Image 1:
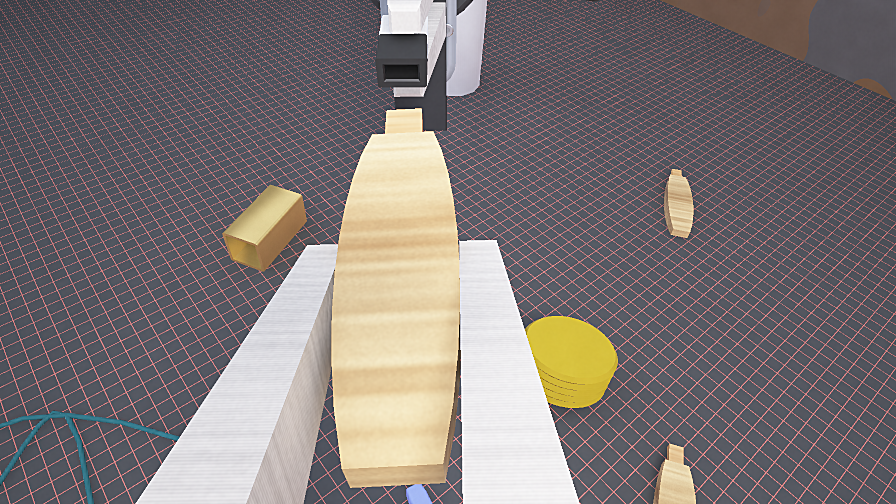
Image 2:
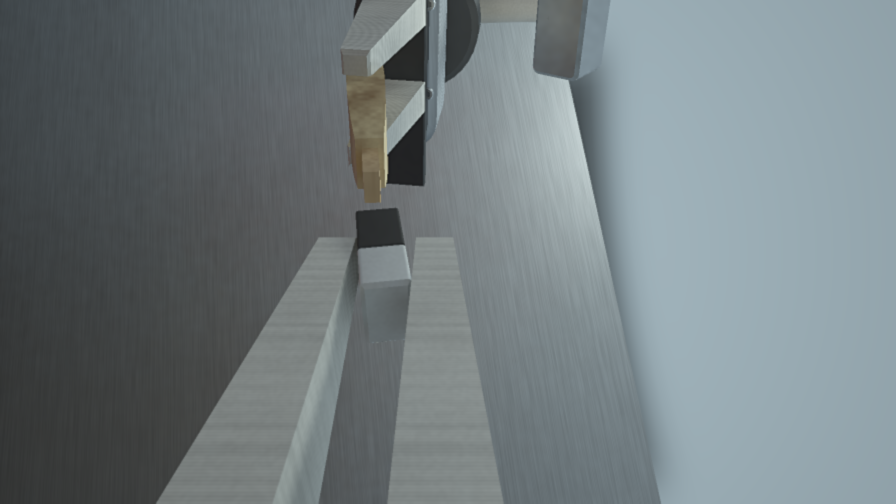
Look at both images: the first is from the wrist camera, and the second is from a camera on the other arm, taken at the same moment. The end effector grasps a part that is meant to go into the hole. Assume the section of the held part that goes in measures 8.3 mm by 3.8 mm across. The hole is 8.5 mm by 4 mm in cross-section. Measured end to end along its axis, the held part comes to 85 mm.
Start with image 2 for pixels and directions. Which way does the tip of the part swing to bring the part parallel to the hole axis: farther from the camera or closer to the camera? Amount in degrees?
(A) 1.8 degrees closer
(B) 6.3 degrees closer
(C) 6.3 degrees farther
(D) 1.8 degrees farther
A
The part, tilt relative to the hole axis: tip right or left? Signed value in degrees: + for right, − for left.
-1.3
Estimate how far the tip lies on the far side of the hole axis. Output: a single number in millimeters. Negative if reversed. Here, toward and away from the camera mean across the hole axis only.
-1.7
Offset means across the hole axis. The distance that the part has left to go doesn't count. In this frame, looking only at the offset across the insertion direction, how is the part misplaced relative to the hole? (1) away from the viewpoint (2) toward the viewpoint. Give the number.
2
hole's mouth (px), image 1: [401, 73]
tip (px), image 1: [404, 115]
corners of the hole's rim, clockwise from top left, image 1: [384, 66], [417, 66], [418, 79], [385, 80]
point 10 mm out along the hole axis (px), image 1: [399, 95]
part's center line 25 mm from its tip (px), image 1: [403, 184]
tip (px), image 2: [372, 187]
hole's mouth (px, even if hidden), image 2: [379, 237]
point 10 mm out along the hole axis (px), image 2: [376, 212]
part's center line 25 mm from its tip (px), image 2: [368, 140]
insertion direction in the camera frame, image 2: [0.16, 0.55, -0.82]
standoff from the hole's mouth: 18.2 mm
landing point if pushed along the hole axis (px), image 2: [376, 230]
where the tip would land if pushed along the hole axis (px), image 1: [408, 74]
